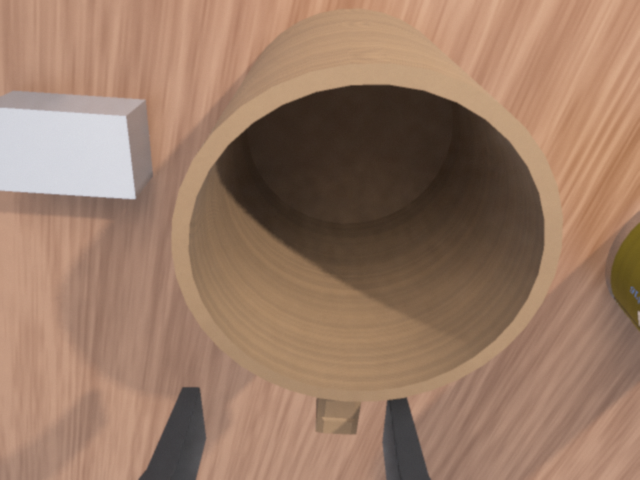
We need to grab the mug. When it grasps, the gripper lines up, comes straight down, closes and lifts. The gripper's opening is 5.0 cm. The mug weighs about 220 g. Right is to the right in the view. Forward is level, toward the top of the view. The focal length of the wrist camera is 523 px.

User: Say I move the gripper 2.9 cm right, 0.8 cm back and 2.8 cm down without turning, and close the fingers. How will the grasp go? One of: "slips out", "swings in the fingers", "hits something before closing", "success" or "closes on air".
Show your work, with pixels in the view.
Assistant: Open fingertips: (310, 366) and (462, 369)
Their height above the table: 5.4 cm
Way in: clear.
The fingers overlap it by 2.6 cm from their tips.
Width at the pads: 1.3 cm
Once gripped, the pads press on it head-on.
Weight: about 220 g
Center of mass: (351, 188), 5.6 cm horizontally from the middle of where it's gripped
The pads can hold that.
Answer: success

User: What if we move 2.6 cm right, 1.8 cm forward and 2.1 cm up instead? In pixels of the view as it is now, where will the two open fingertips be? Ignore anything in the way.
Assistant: (293, 428) and (517, 433)

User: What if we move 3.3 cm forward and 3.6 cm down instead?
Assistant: (216, 245) and (379, 249)
